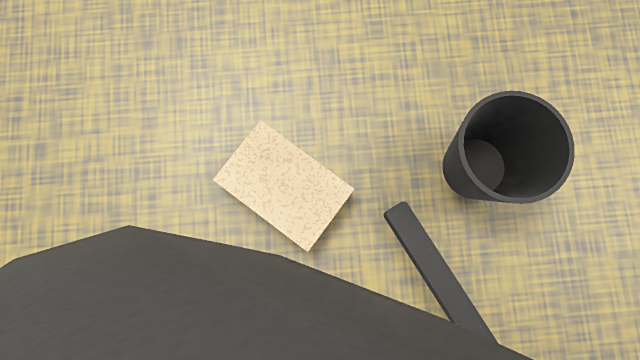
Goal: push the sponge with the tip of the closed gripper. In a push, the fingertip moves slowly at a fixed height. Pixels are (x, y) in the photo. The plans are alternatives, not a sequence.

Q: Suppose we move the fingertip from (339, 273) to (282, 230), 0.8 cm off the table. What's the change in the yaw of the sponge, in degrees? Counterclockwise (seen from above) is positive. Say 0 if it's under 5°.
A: -22

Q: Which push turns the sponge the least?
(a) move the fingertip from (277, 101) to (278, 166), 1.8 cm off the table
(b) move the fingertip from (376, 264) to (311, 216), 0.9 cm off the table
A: (b)

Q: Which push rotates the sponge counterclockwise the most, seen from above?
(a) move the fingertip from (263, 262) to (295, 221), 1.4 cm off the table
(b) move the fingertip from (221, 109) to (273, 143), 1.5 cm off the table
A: (a)
